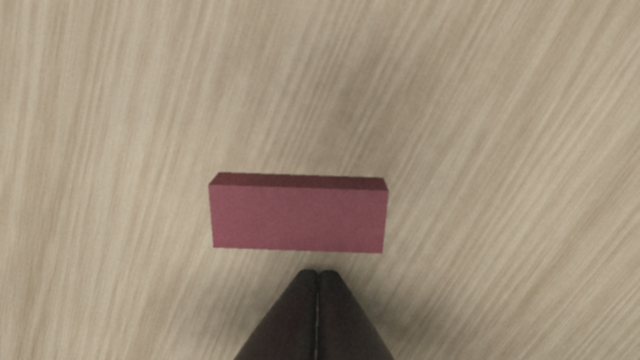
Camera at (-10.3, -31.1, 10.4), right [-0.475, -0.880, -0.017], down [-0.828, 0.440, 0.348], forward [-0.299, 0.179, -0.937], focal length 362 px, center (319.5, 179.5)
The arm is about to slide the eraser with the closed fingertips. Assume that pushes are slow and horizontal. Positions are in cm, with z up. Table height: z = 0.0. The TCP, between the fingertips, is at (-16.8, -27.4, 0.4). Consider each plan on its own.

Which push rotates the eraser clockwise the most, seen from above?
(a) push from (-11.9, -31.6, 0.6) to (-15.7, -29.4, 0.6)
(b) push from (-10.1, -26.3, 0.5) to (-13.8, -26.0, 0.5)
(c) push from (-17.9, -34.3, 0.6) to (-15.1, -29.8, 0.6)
(a)

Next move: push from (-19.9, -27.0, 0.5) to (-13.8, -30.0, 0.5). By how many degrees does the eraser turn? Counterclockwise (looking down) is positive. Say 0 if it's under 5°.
52

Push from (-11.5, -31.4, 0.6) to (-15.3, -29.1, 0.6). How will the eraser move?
It slides, and turns clockwise by about 45° (seen from above).

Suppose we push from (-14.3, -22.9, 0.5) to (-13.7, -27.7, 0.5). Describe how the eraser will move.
It slides, and turns clockwise by about 35° (seen from above).

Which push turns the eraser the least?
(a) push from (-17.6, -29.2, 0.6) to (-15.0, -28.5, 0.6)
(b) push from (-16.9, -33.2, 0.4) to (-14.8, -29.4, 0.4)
(b)
